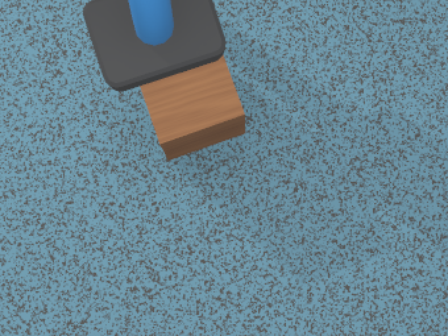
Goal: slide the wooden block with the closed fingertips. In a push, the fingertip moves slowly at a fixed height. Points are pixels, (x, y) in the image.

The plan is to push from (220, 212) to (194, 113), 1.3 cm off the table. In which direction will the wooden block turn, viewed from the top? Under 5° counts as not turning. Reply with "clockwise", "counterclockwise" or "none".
none
